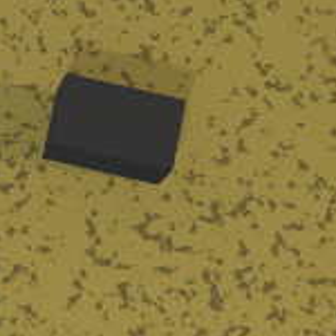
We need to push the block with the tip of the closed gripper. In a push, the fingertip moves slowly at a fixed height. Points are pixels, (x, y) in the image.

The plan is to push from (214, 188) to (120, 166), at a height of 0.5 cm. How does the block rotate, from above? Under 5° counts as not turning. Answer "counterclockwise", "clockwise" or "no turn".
clockwise
